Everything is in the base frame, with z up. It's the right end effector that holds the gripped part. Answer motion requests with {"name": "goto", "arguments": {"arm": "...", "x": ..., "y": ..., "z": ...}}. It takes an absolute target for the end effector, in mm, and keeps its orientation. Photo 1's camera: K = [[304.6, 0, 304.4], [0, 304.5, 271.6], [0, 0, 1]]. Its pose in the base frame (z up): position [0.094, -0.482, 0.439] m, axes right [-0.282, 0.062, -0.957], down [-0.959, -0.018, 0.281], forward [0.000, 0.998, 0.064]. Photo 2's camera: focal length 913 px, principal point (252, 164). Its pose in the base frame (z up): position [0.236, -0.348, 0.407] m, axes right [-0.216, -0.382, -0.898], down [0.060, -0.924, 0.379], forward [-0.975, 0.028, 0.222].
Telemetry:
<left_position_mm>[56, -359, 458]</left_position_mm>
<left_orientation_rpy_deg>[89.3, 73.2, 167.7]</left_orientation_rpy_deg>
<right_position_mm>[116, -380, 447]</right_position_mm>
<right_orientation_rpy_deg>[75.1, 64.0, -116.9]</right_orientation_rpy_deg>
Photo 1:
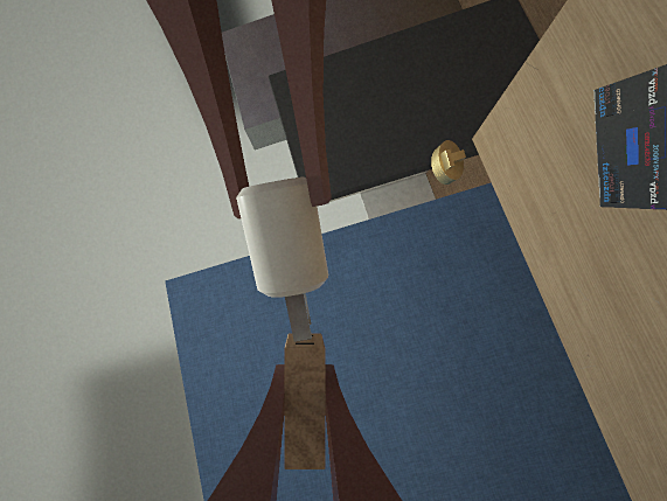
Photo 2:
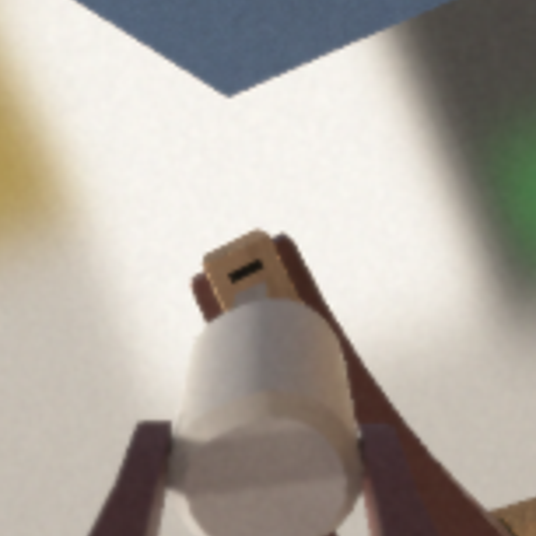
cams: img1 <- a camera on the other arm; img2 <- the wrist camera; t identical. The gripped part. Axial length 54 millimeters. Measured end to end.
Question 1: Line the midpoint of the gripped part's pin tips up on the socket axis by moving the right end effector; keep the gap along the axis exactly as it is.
{"name": "goto", "arguments": {"arm": "right", "x": 116, "y": -377, "z": 447}}

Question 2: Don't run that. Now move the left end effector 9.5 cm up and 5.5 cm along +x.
{"name": "goto", "arguments": {"arm": "left", "x": 111, "y": -359, "z": 553}}
